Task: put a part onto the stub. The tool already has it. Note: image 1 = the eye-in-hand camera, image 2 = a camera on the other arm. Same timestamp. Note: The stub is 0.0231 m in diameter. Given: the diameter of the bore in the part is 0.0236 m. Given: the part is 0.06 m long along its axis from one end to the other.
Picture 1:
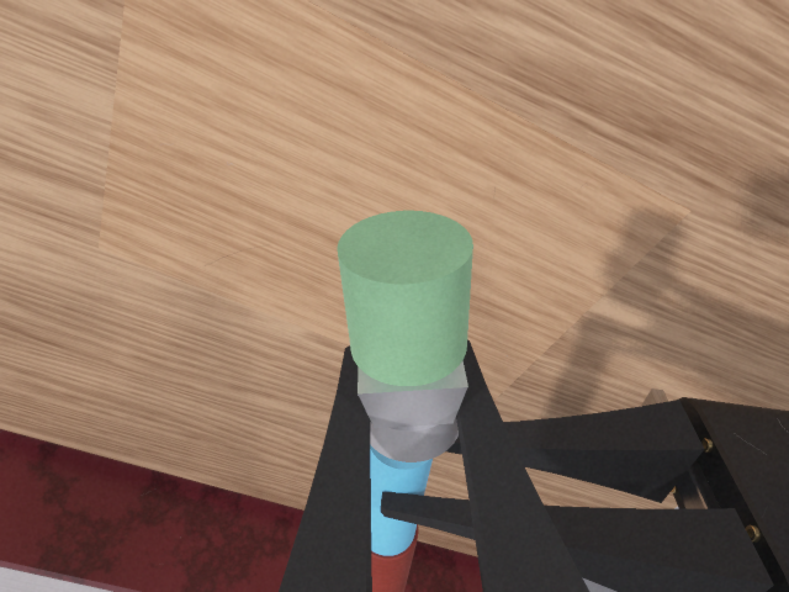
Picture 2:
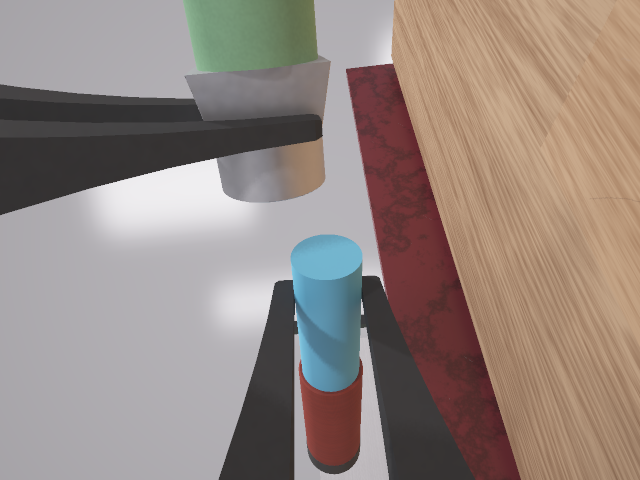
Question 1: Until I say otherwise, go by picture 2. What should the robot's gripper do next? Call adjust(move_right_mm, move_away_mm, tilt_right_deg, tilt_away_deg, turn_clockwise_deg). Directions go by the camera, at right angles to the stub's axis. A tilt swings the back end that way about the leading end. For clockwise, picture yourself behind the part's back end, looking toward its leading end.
adjust(13.7, -0.1, 1, -8, 0)
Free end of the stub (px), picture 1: (402, 439)
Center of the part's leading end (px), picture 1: (411, 419)
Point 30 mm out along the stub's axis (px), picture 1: (412, 379)
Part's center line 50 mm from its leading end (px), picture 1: (406, 279)
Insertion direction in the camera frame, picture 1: [-0.10, 0.79, 0.60]
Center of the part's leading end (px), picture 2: (274, 182)
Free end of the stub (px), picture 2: (326, 255)
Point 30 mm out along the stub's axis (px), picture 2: (323, 171)
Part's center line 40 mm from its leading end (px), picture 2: (252, 18)
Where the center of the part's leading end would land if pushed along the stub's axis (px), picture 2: (283, 258)
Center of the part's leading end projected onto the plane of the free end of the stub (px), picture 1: (401, 475)
